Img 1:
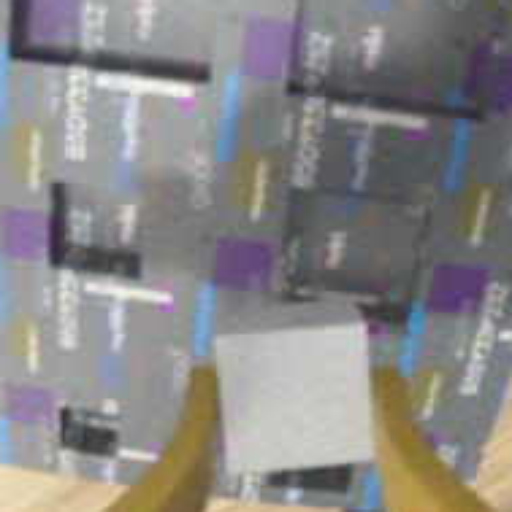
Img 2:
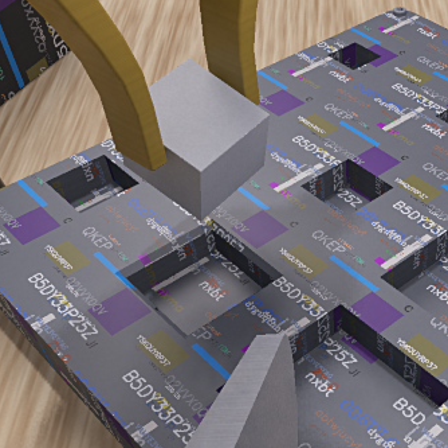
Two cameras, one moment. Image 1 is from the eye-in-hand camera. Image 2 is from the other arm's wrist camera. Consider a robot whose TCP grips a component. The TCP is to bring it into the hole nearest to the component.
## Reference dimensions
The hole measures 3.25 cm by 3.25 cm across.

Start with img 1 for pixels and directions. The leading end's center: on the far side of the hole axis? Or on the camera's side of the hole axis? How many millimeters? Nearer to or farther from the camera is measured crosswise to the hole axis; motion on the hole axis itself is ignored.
far side, 9.9 mm
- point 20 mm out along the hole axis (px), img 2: (186, 223)
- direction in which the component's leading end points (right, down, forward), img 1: [-0.05, -0.06, 1.00]
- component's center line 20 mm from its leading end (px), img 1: (295, 399)
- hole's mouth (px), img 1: (356, 265)
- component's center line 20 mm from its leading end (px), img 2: (195, 116)
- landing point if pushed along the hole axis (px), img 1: (288, 308)
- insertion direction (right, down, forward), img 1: [0.00, -0.35, 0.94]
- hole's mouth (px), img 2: (199, 274)
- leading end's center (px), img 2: (195, 165)
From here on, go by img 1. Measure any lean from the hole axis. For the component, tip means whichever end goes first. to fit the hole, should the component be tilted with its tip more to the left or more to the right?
right
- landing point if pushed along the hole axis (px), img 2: (210, 231)
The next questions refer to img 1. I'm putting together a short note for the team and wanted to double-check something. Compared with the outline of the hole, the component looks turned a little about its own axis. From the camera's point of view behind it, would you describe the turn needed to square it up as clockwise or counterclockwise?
Clockwise
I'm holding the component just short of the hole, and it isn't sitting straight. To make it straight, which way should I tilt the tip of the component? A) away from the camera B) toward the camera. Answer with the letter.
B
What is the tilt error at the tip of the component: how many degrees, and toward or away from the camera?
16° away from the camera
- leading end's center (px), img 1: (289, 367)
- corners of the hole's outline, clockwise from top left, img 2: (123, 273), (210, 224), (274, 275), (186, 331)
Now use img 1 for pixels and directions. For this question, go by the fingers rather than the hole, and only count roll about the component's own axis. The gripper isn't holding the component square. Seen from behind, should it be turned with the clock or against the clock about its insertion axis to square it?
It should be turned with the clock.
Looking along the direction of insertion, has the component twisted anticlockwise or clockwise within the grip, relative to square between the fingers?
anticlockwise
